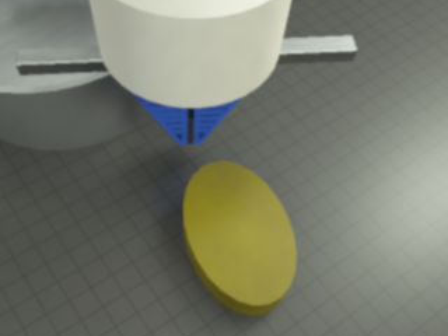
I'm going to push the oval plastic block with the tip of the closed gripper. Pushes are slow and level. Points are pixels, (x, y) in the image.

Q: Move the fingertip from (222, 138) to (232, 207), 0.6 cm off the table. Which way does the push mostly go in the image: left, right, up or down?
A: down

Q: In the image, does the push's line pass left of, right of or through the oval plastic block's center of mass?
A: Through it

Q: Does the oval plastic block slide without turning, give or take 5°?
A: Yes.
